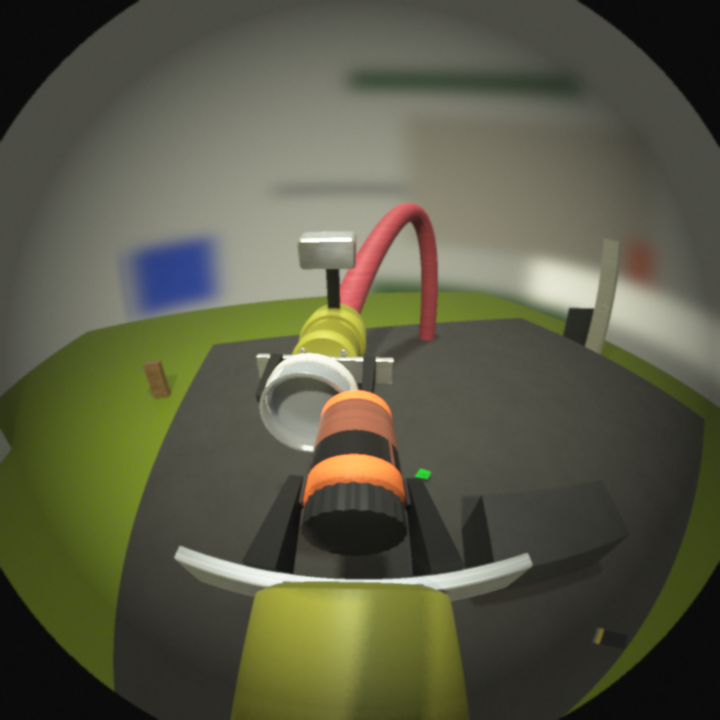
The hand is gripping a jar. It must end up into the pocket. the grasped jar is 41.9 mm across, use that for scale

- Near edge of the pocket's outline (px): [310, 379]
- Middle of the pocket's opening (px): [306, 416]
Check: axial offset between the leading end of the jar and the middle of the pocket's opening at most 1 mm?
Yes
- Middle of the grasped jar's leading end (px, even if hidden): [356, 419]
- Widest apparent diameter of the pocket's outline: 85 px
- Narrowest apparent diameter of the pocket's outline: 67 px
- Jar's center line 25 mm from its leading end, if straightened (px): [355, 447]
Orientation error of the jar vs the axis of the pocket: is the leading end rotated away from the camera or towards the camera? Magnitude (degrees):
0.0 degrees
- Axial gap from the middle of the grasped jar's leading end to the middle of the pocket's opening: 0.1 mm
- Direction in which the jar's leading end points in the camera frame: [0.01, -0.38, 0.93]
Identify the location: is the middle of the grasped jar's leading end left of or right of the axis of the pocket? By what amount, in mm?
29.7 mm right
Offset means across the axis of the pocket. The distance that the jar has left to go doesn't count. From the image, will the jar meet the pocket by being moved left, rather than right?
Yes
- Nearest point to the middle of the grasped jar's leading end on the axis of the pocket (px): [306, 417]
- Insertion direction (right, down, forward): [0.01, -0.38, 0.93]
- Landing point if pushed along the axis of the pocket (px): [356, 418]
